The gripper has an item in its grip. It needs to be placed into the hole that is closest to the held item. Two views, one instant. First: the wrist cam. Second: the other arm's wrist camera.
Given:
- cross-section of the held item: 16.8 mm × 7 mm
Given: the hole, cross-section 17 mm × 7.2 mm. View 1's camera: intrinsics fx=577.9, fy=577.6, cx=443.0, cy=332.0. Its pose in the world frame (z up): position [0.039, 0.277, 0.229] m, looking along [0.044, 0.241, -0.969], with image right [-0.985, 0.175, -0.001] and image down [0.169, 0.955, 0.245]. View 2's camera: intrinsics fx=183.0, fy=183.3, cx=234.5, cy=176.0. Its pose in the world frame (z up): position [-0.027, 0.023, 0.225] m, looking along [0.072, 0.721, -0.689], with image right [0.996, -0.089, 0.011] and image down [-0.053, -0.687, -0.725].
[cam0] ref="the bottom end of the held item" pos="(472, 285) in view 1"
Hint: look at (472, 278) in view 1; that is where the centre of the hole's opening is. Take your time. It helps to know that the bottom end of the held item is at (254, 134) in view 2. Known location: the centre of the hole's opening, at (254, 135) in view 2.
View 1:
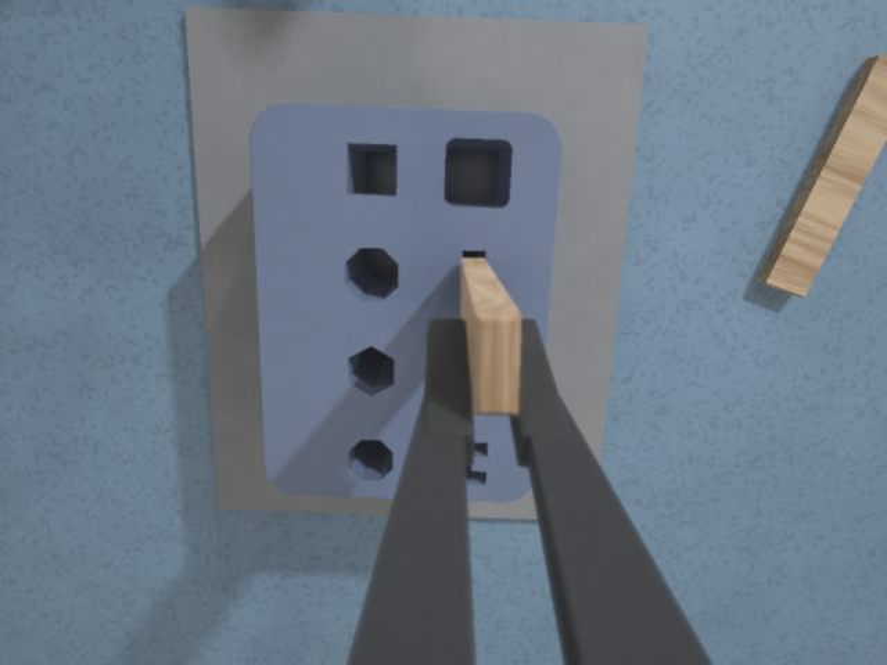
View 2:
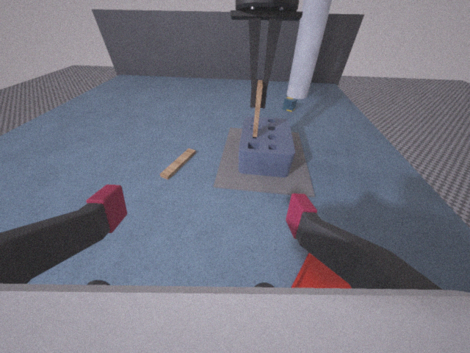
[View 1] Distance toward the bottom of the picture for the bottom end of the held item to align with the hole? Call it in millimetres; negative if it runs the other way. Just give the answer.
-2.0
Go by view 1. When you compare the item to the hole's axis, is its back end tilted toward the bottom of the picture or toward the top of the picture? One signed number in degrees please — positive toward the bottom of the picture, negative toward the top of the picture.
-1.2
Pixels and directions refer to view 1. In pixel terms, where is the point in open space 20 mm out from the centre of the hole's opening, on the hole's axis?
(476, 289)
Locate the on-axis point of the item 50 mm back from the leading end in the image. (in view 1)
(482, 318)
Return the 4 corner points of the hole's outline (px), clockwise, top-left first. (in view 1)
(462, 250), (486, 251), (483, 306), (459, 305)
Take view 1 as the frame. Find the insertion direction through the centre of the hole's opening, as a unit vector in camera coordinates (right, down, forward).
[0.00, -0.25, 0.97]
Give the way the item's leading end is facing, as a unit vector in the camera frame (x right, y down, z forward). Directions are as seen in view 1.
[0.00, -0.22, 0.97]
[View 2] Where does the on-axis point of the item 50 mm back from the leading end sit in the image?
(257, 107)
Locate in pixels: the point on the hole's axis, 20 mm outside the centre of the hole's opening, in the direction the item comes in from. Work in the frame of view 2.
(255, 125)
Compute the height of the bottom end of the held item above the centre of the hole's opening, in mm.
1.3 mm
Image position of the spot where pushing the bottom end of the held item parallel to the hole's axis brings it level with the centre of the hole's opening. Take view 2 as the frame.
(254, 135)
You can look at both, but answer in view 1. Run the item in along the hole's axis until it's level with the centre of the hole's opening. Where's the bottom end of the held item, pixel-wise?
(472, 285)
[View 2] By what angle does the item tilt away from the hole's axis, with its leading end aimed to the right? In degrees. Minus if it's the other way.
-0.2
